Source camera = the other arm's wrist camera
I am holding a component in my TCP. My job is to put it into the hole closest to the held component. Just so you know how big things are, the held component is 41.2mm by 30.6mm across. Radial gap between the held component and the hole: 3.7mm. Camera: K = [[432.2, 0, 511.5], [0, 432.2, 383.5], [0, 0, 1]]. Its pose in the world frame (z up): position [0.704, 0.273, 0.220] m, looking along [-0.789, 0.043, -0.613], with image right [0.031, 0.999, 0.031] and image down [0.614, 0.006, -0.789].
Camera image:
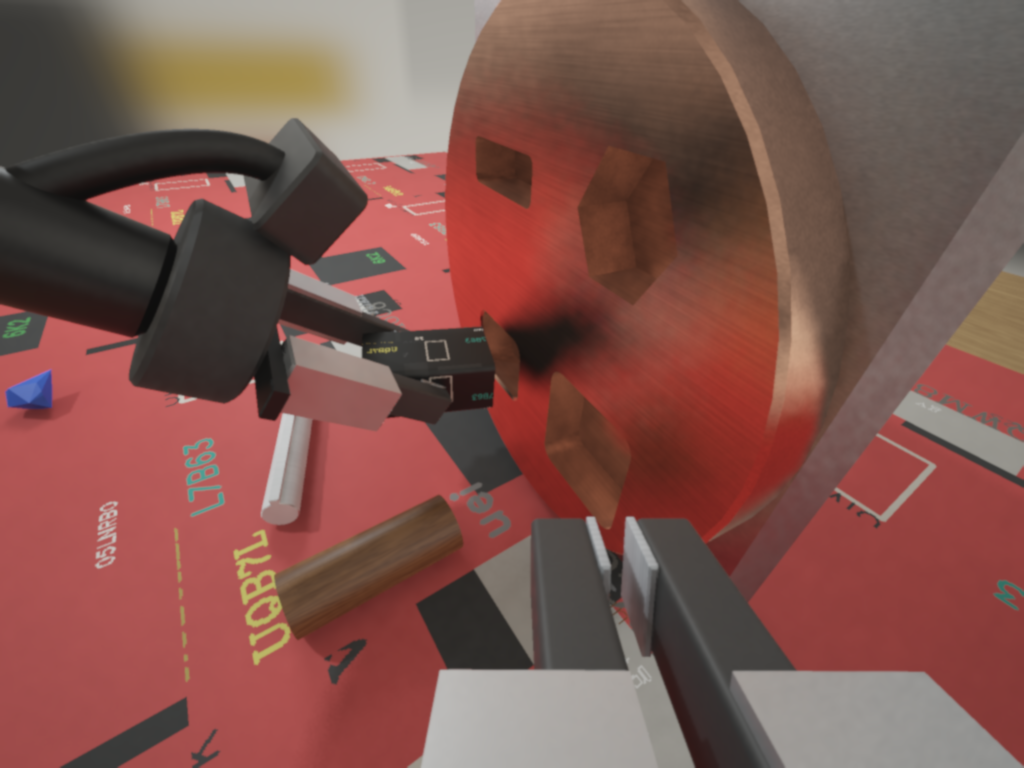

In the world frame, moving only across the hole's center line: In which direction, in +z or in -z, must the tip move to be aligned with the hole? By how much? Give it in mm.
+z, 0.4 mm
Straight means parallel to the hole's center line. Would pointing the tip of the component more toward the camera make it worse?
Yes
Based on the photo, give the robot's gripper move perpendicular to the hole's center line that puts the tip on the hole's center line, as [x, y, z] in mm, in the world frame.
[-6.4, -3.1, 0.4]
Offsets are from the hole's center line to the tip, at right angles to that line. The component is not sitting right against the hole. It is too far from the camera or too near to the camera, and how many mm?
Too near to the camera, by 5.4 mm.
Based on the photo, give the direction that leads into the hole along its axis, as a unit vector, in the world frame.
[-0.43, 0.90, 0.00]
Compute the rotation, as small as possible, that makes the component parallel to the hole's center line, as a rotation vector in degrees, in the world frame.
[2, 1, 14]
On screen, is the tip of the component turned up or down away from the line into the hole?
down
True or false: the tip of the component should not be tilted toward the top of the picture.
False
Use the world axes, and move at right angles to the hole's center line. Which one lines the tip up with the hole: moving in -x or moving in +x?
-x
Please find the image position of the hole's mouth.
(498, 354)
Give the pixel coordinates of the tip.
(487, 365)
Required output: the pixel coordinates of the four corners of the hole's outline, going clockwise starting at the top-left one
(480, 307), (519, 348), (516, 403), (481, 359)
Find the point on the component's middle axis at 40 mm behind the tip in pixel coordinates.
(415, 371)
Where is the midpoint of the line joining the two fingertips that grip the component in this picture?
(422, 373)
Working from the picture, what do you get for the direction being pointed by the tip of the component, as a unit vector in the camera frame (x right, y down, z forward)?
[0.97, -0.09, 0.23]
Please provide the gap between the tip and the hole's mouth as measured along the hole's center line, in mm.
10.6 mm
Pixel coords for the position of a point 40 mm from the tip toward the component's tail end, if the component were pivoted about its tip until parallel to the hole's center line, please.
(419, 384)
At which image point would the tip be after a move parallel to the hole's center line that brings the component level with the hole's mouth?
(503, 361)
